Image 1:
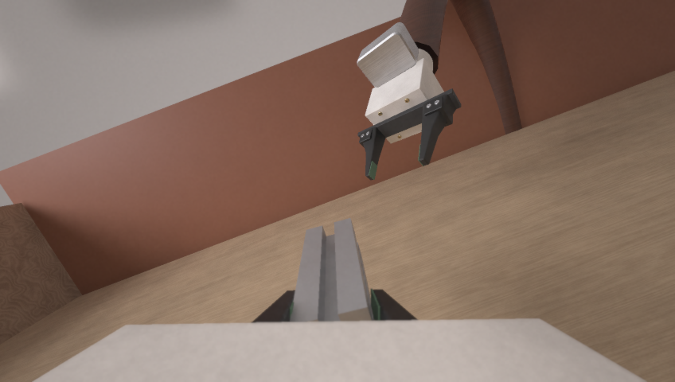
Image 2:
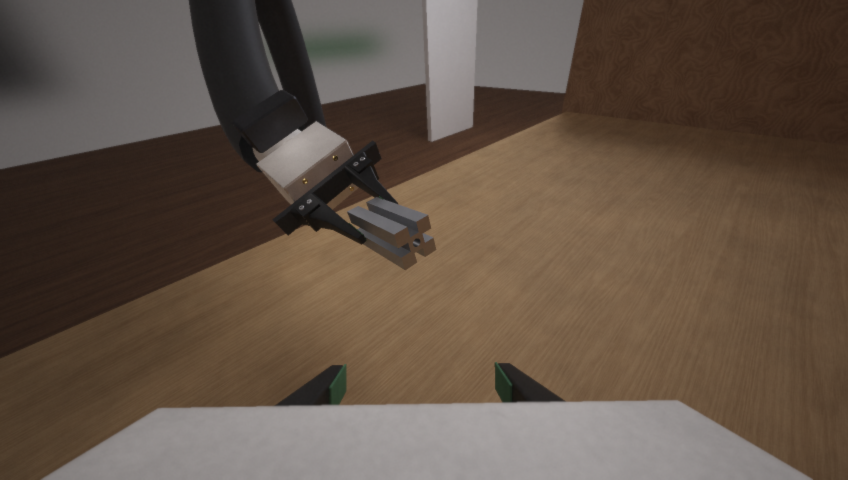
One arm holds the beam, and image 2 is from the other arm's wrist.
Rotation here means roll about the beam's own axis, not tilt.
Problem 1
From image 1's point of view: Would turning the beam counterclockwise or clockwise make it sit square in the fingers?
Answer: Clockwise

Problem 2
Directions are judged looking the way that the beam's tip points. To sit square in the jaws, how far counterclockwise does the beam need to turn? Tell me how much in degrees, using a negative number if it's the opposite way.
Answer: -16
